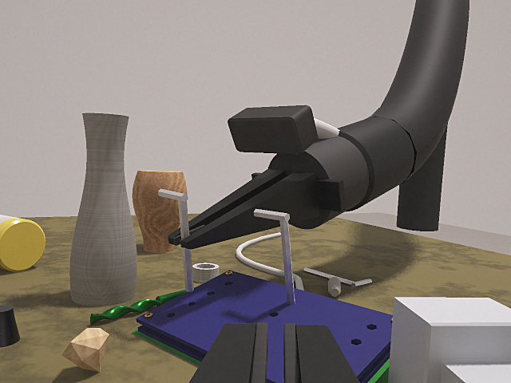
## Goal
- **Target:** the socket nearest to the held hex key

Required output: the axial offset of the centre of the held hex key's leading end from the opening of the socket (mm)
8.5 mm
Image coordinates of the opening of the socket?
(191, 303)
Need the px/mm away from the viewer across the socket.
0.7
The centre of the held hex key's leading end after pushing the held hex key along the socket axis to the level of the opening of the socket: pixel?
(191, 303)
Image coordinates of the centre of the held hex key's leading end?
(189, 290)
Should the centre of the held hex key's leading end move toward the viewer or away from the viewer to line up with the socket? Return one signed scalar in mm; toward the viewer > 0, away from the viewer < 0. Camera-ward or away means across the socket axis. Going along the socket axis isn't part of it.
0.8
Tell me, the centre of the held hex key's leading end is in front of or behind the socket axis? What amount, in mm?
Behind, 0.8 mm
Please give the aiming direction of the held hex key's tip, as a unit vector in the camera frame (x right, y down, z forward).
[0.04, 0.97, 0.25]
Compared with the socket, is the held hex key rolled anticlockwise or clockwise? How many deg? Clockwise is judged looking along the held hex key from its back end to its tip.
Can't tell exactly from this view: probably between 39° clockwise and 16° anticlockwise. I'd look again from closer, or from another side.
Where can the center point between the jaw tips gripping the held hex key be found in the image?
(177, 243)
